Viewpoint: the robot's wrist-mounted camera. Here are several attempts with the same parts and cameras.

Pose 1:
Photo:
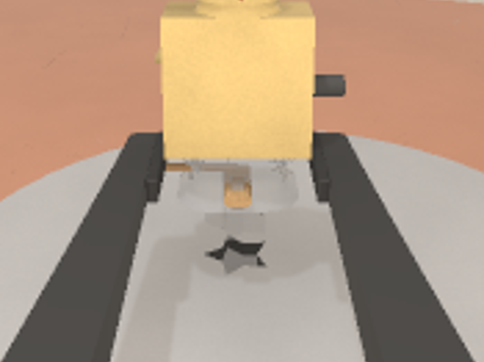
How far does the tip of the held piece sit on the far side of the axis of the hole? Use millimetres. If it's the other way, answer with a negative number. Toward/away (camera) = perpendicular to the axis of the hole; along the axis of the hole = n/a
0.0
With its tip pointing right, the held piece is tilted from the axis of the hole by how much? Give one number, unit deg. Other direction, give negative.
0
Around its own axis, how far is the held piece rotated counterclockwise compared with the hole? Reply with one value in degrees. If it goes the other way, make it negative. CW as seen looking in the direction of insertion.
0
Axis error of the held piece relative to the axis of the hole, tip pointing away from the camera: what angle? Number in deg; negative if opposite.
0
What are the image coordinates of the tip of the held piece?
(237, 223)
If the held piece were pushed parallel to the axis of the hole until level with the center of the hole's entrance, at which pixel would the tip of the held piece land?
(237, 254)
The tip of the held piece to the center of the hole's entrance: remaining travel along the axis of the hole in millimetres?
8.3 mm

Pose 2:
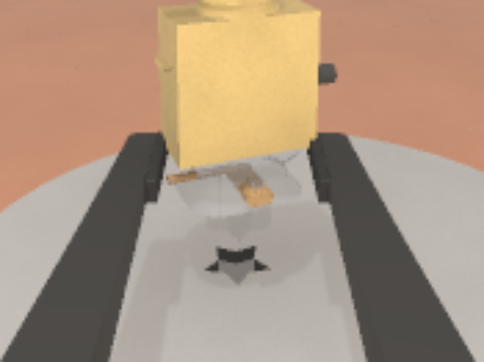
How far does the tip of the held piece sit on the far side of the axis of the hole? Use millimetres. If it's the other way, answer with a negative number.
0.0
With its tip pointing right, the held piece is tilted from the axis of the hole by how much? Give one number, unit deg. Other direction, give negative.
0
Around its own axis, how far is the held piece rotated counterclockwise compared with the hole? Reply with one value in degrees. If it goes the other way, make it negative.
0
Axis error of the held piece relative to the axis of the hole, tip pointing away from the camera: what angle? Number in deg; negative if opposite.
0
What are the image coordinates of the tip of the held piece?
(238, 223)
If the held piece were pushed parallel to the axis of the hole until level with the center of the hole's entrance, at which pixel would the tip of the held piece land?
(237, 263)
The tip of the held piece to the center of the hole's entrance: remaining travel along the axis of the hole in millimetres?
10.7 mm

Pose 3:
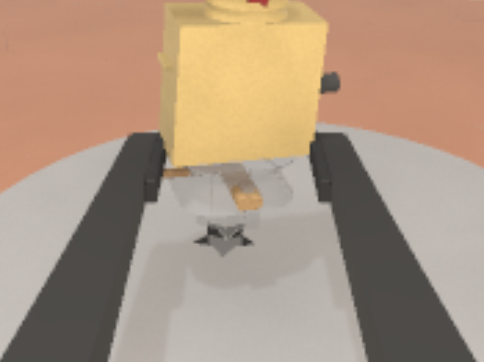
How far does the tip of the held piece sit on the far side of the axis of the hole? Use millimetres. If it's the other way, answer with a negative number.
-9.9
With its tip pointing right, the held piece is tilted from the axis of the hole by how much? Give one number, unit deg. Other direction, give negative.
-4
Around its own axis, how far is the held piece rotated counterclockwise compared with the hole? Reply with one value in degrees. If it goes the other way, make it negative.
2
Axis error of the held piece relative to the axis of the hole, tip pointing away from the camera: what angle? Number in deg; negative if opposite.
3
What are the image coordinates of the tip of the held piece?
(227, 220)
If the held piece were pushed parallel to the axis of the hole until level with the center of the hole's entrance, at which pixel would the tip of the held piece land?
(227, 261)
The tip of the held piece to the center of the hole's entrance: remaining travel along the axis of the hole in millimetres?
11.0 mm

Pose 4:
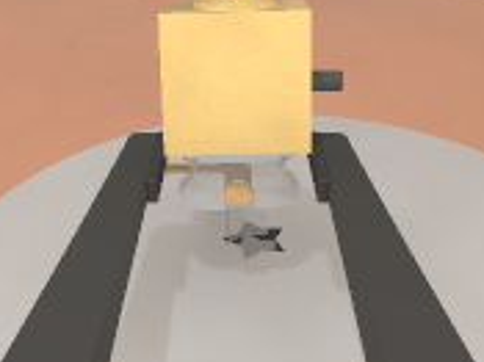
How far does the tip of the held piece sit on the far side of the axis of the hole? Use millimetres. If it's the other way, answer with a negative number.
-3.2
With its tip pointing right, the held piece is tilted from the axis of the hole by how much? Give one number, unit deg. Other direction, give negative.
1
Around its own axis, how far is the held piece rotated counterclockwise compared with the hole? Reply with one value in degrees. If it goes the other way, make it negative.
1
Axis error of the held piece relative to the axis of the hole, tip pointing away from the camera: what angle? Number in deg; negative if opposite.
-6
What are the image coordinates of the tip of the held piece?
(240, 226)
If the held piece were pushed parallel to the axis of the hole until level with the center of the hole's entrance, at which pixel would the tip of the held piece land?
(240, 247)
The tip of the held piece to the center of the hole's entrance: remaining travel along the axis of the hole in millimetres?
5.6 mm
